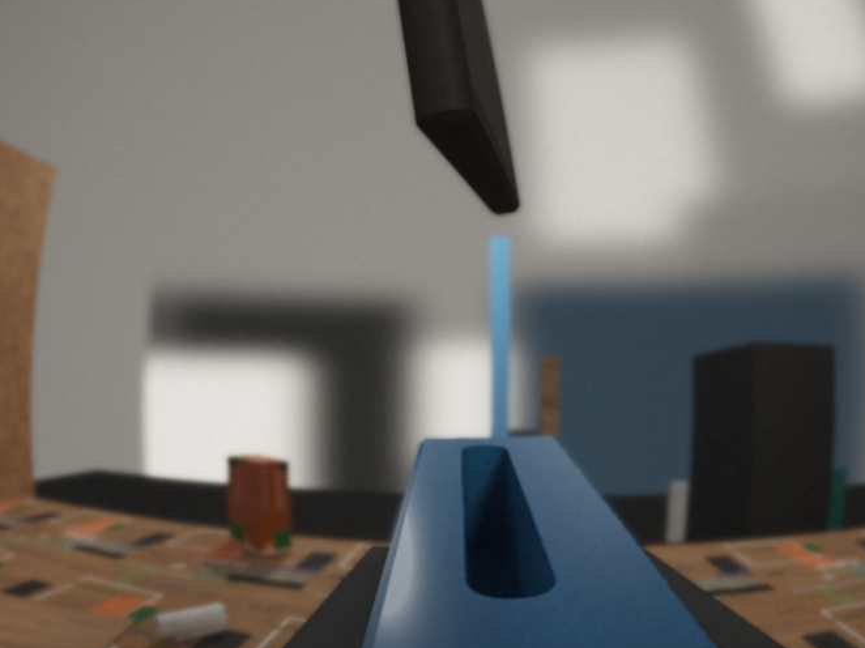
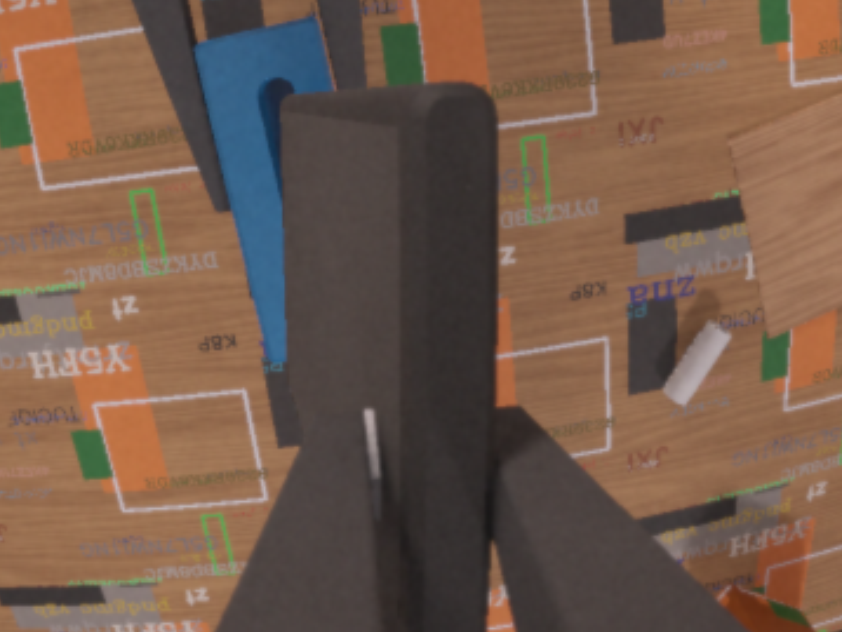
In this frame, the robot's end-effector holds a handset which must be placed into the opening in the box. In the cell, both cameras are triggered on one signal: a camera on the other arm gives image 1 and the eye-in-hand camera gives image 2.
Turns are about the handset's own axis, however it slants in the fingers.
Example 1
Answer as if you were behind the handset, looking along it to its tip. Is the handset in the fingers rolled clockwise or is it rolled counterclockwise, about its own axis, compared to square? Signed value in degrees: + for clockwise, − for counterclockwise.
0
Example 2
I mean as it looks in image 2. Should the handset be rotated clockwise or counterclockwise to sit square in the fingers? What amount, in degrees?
0°
